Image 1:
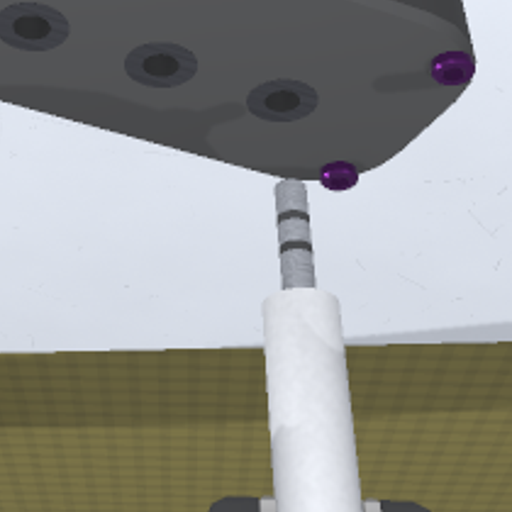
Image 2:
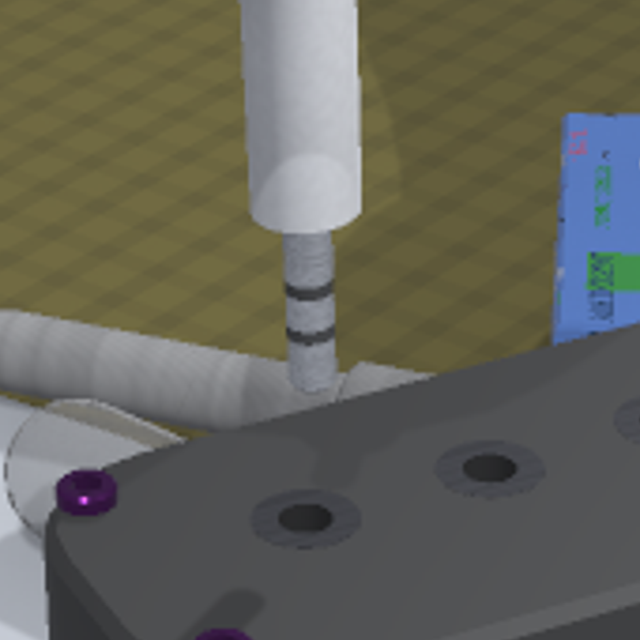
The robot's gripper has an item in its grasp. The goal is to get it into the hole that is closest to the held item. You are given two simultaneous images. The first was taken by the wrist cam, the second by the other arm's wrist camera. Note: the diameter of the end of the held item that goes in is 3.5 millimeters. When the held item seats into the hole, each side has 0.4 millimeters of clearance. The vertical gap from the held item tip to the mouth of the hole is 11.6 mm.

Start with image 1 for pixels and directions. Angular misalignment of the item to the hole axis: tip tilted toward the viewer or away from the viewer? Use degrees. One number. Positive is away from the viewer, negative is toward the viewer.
-2

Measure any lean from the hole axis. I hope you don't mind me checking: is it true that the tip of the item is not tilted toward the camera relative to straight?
No

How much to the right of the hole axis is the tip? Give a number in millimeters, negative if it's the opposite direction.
0.1

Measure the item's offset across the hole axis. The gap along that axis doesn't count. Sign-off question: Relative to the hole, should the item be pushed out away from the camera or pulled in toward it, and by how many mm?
Out away from the camera, 0.7 mm

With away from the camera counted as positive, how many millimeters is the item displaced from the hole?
-0.7 mm

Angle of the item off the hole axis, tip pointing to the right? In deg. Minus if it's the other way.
0
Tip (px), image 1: (289, 183)
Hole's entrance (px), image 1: (282, 101)
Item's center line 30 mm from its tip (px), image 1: (315, 469)
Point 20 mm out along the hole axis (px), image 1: (294, 255)
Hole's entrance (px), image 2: (305, 518)
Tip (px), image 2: (313, 385)
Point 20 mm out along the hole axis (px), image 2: (306, 279)
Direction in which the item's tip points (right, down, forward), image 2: [0.08, 0.76, 0.64]
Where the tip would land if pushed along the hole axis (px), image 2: (312, 522)
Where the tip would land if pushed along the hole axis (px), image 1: (283, 97)

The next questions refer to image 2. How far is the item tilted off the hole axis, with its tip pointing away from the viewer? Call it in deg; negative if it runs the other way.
-1
